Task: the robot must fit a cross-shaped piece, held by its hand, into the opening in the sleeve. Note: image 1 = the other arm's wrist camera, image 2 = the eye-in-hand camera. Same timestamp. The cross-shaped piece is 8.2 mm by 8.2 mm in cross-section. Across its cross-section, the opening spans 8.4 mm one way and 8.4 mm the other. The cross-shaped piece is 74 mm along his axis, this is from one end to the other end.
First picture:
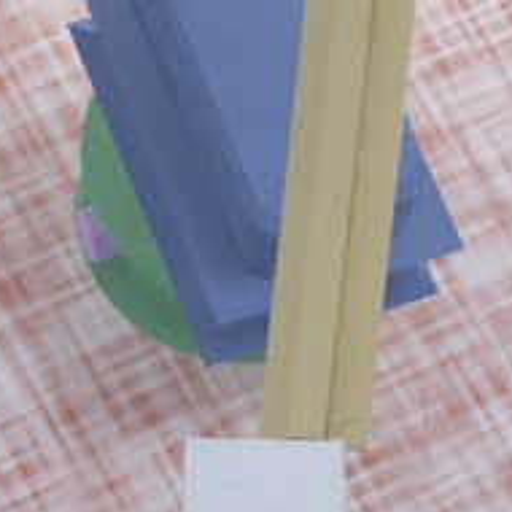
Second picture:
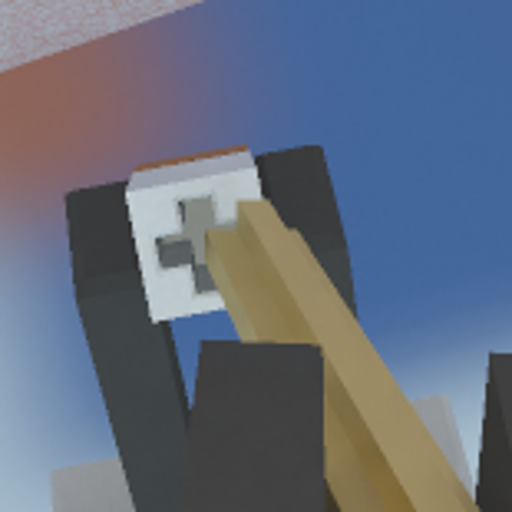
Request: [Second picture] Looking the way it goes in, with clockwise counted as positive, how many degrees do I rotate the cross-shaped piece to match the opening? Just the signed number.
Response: -13
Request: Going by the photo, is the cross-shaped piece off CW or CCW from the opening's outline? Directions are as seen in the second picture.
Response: It's off 13° CW.
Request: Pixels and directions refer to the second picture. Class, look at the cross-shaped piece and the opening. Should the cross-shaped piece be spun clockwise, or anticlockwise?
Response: anticlockwise
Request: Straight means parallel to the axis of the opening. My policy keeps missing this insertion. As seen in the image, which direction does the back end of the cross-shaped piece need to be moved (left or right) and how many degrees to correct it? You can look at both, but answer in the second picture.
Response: Left, 7 degrees
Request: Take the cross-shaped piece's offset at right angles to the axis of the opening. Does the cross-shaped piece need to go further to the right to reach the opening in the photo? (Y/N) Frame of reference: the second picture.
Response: N
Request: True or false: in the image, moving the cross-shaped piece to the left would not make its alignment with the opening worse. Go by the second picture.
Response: True
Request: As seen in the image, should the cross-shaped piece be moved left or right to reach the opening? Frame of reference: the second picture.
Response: Left
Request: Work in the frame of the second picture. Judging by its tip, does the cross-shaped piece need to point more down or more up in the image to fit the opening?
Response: down
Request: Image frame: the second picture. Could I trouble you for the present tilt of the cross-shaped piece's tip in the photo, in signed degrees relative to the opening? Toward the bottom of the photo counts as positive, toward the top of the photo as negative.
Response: -9°
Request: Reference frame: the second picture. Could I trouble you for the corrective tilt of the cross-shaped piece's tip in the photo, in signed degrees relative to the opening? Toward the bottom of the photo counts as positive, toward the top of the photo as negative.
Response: +9°
